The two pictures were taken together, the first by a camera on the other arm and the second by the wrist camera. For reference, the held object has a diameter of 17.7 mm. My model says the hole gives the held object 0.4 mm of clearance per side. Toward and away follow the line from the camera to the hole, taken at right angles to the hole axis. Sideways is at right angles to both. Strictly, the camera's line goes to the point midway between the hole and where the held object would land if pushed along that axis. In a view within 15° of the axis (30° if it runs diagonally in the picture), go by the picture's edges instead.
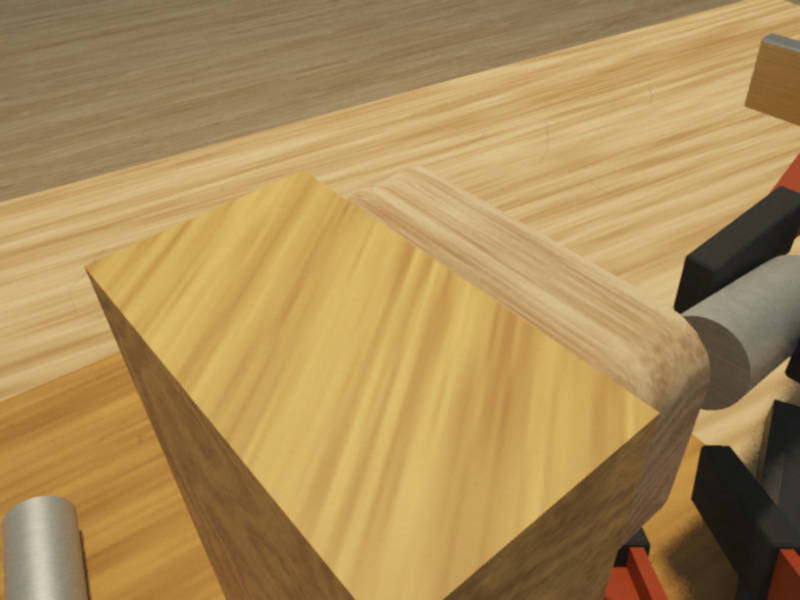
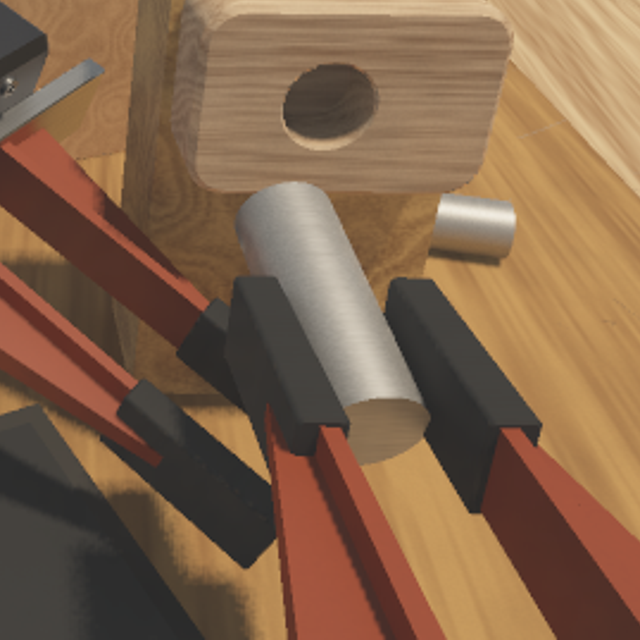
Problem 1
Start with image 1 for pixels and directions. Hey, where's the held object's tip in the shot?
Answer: (699, 363)
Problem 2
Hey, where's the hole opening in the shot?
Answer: (545, 341)
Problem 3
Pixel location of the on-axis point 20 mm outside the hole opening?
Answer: (622, 288)
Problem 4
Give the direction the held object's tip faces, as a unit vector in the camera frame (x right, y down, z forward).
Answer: [-0.72, 0.28, -0.63]
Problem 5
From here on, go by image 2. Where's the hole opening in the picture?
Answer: (329, 107)
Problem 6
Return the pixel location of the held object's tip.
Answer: (282, 217)
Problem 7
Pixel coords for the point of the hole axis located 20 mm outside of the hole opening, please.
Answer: (365, 155)
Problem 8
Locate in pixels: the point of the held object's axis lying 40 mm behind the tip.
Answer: (360, 407)
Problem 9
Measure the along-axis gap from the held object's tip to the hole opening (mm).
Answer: 24.4 mm
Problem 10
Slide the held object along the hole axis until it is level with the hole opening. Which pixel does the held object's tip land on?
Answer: (248, 152)
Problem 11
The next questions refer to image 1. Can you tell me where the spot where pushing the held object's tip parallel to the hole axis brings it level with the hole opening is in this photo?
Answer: (611, 437)
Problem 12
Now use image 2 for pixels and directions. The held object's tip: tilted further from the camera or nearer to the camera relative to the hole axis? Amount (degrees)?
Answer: nearer, 13°
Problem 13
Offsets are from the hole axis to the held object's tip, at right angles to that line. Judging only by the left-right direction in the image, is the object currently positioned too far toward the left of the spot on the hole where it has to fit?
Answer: Yes
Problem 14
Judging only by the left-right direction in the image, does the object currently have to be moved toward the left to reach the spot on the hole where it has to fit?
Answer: No
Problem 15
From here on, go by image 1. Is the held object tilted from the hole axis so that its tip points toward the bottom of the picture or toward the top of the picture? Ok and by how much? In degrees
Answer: up, 3°
